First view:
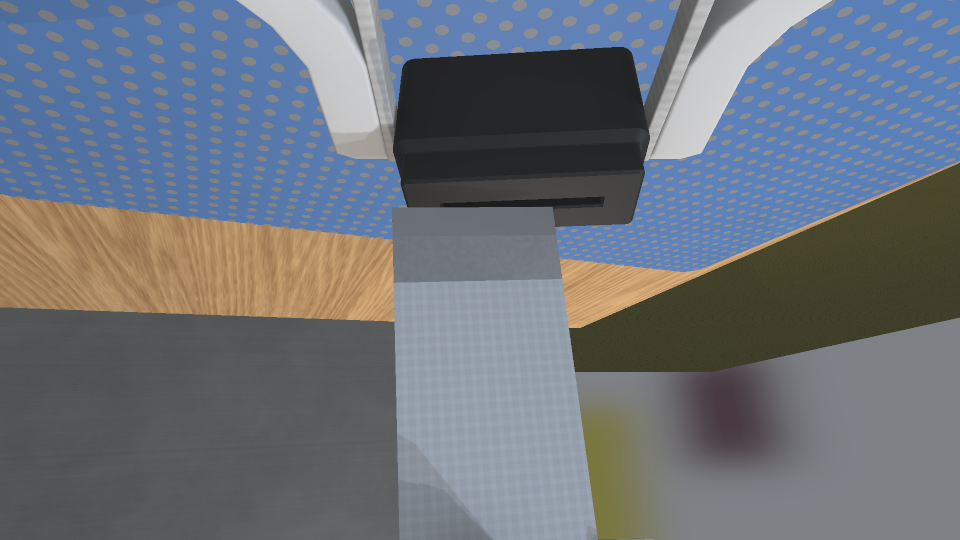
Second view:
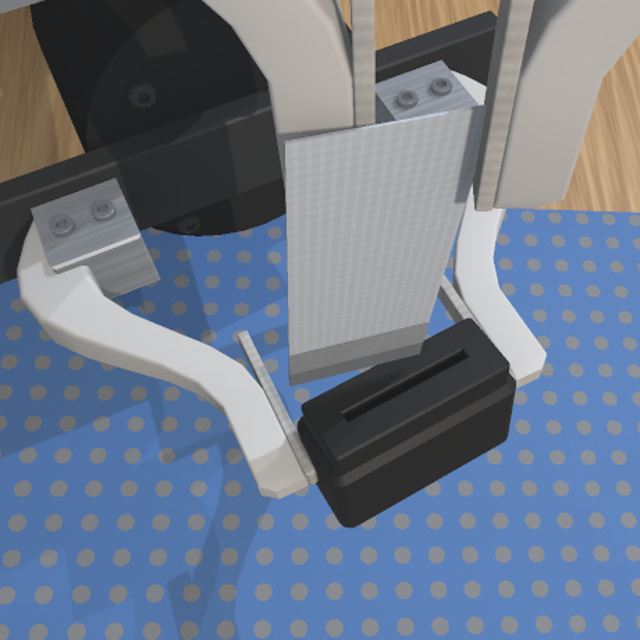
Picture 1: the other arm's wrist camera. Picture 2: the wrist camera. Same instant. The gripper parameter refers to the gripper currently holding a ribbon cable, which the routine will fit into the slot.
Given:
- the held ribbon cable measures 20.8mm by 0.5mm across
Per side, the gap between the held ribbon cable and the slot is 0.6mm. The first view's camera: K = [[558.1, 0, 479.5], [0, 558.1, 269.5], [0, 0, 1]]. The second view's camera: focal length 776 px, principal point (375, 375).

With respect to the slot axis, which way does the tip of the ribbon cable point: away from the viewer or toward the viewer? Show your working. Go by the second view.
Tip at (355, 368)
50 mm back along its center line: (391, 137)
If it were straight, that would be at (312, 89)
The difference has a component of 47.5 px toward the viewer
At about 6.68 px/mm, that's 47.5 / 6.68 = 7.1 mm
Its tail end leans asin(7.1 / 50) = 8° that way, so its tip points away from the viewer
So: away

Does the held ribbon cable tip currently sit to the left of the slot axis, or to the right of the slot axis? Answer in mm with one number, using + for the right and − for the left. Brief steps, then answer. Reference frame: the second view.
Tip at (355, 368), slot at (406, 384)
Gap along the axis ≈ 3.7 mm
Pushed straight in, it lands at (357, 381)
Its miss has a component of 48.1 px to the left
Scale that way ≈ 6.39 px/mm
Offset = 48.1 / 6.39 = 7.5 mm
So: -7.5

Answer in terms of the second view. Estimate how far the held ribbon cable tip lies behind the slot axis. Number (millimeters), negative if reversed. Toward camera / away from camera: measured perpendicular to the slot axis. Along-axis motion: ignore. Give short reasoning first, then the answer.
The second view: tip at (355, 368), slot at (406, 384)
The first view: tip at (473, 208), slot at (521, 205)
Let g be the gap along the axis, d the offset away from the second view's camera, and s the offset to the right in the second view
s ≈ -7.5 mm
In the second view it looks 2.8 mm out along the axis: 0.54 g + 0.84 d + 0.05 s = 2.8
In the first view it looks 0.1 mm out along the axis: 0.79 g - 0.55 d + 0.28 s = 0.1
Solving: g = 3.7 mm, d = 1.4 mm
So: 1.4

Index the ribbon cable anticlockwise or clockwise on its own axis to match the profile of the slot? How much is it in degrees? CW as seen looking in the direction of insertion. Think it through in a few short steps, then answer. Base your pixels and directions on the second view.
Across its tip, its midline runs from (291, 384) to (416, 353)
Matched to the slot, that would run from (297, 396) to (411, 341)
So it's rolled about 12° clockwise
So: anticlockwise, 12°

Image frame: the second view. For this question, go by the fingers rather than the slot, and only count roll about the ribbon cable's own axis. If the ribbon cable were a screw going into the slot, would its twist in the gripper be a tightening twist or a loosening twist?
It would be a loosening twist of 17 degrees.

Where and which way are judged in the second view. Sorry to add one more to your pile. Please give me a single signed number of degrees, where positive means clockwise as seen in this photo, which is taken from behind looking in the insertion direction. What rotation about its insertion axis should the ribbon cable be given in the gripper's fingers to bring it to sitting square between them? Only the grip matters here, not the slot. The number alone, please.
17

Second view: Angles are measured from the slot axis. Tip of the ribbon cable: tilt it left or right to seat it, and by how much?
Right by 8°

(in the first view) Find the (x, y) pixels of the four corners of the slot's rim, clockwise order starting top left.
(441, 204), (602, 197), (601, 205), (443, 212)

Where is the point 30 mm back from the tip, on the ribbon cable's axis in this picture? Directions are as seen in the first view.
(493, 453)

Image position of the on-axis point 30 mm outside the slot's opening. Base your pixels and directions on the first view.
(530, 421)

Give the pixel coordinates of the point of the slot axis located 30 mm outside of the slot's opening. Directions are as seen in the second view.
(398, 253)

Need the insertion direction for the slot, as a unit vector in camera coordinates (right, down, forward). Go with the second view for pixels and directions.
[0.06, 0.55, 0.84]

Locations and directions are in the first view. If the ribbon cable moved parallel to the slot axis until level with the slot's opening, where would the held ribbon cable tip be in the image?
(474, 185)
